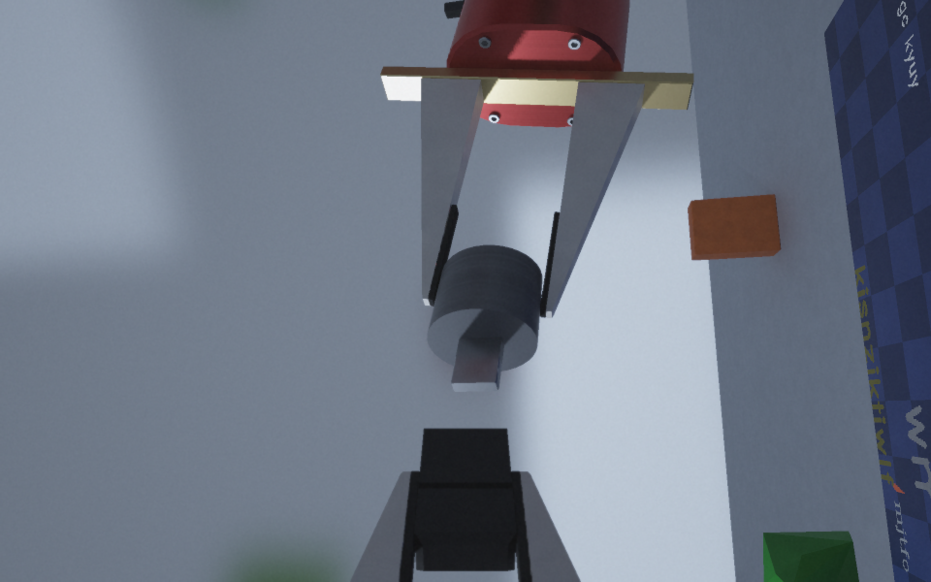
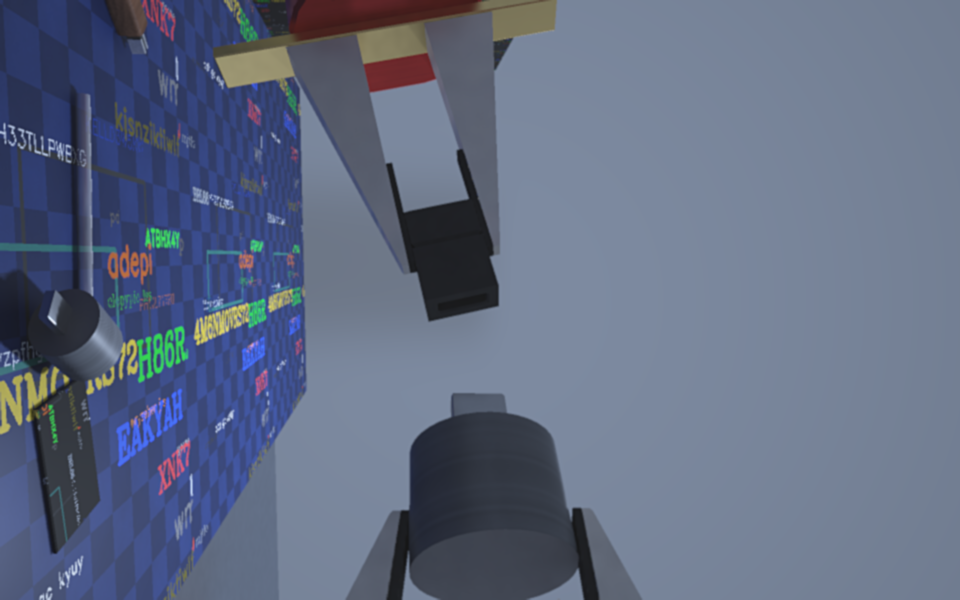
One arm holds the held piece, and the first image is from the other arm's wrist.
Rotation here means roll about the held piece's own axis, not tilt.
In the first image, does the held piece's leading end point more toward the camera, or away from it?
Toward

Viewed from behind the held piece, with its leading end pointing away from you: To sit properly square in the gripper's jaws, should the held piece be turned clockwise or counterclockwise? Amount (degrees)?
8° counterclockwise

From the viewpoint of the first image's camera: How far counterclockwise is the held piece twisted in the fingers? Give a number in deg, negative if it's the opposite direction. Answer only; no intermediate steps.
8

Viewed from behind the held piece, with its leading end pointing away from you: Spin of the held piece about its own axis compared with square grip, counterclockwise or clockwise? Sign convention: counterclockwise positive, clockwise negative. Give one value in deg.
-8
